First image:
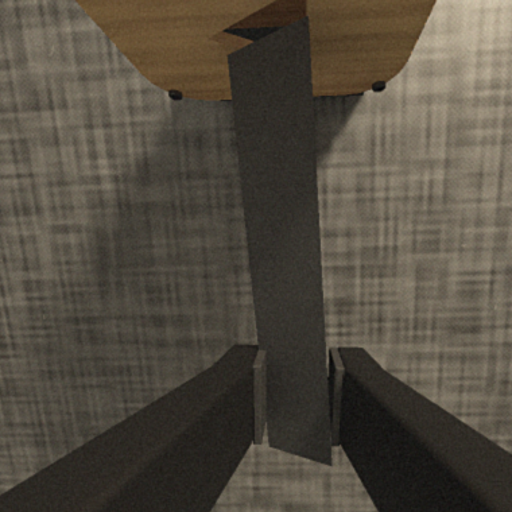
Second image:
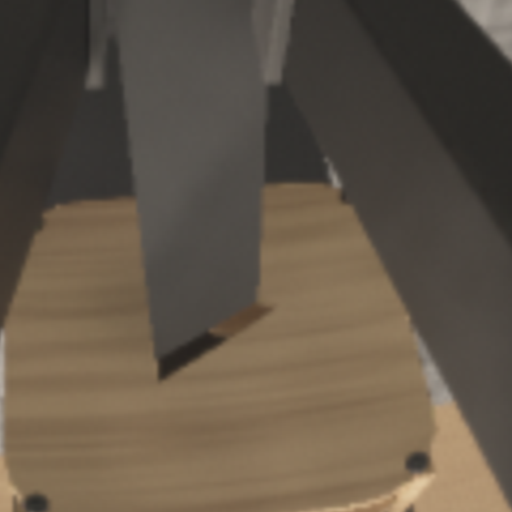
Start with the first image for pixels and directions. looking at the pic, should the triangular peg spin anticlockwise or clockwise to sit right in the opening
anticlockwise
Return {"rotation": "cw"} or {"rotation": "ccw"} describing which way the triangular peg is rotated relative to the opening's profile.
{"rotation": "cw"}
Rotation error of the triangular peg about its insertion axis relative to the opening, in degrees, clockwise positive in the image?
+2
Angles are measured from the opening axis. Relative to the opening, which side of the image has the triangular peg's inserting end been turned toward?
Left
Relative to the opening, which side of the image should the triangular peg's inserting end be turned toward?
Right
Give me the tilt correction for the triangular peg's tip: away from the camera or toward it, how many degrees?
Away from the camera, 3°
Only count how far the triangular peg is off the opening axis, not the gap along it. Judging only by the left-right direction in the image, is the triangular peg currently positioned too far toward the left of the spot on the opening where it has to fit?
No
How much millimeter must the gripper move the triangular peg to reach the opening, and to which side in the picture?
1.5 mm to the left
